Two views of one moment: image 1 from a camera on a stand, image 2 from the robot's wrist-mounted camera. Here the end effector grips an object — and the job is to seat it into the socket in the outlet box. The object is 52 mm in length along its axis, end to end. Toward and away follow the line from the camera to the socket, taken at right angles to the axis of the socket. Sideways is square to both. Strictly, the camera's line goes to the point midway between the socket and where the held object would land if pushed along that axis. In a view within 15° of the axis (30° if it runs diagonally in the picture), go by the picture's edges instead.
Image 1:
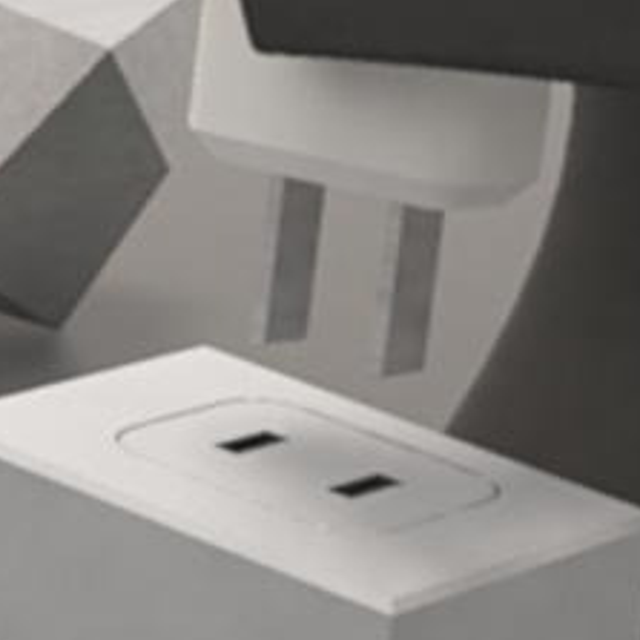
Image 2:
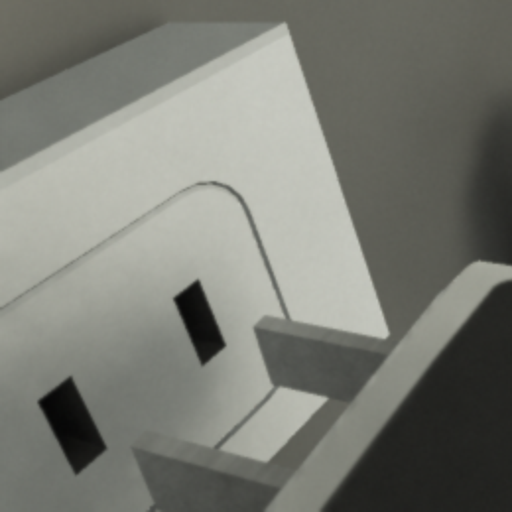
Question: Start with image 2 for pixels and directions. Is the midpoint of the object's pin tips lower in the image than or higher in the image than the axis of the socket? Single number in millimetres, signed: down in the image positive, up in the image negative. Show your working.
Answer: Tip at (210, 404), socket at (141, 370)
Gap along the axis ≈ 10.1 mm
Pushed straight in, it lands at (127, 382)
Its miss has a component of 15.0 px down in the image
Scale that way ≈ 13.33 px/mm
Offset = 15.0 / 13.33 = 1.1 mm
Answer: 1.1

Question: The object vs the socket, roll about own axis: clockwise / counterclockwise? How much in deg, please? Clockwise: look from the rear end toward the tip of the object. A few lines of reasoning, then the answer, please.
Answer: Across its tip, its midline runs from (139, 477) to (270, 343)
Matched to the socket, that would run from (139, 476) to (270, 343)
So it's rolled about 0°
Answer: 0°

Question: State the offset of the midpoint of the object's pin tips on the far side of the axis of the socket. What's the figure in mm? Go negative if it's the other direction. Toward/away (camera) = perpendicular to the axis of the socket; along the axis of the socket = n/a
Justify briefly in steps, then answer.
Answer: Image 2: tip at (210, 404), socket at (141, 370)
Image 1: tip at (336, 359), socket at (307, 464)
Let g be the gap along the axis, d the offset away from image 2's camera, and s the offset downward in image 2
s ≈ 1.1 mm
In image 2 it looks 5.8 mm out along the axis: 0.63 g + 0.78 d - 0.01 s = 5.8
In image 1 it looks 9.3 mm out along the axis: 0.95 g + 0.32 d + 0.01 s = 9.3
Solving: g = 10.0 mm, d = -0.6 mm
Answer: -0.6

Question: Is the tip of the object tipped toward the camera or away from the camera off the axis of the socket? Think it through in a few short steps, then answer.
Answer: If it were straight, the object would be seen about 43° from end-on
It's seen about 50° from end-on
Its rear end leans 50 - 43 = 7° away from the camera, so its tip points toward the camera
Answer: Toward
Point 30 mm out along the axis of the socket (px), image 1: (354, 134)
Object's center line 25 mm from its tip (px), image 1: (372, 72)
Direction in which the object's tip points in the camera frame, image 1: [-0.11, 0.96, 0.25]
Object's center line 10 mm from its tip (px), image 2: (313, 430)
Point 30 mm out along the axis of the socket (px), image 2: (418, 441)
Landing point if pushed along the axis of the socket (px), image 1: (320, 468)
